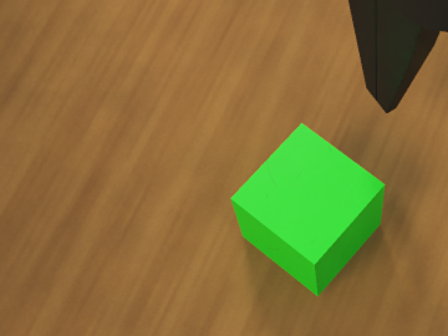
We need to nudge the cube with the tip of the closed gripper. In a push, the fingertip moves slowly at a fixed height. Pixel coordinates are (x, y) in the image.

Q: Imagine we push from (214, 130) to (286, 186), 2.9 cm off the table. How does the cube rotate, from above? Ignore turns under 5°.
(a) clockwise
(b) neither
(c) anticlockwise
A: b

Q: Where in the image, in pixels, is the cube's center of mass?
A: (310, 211)
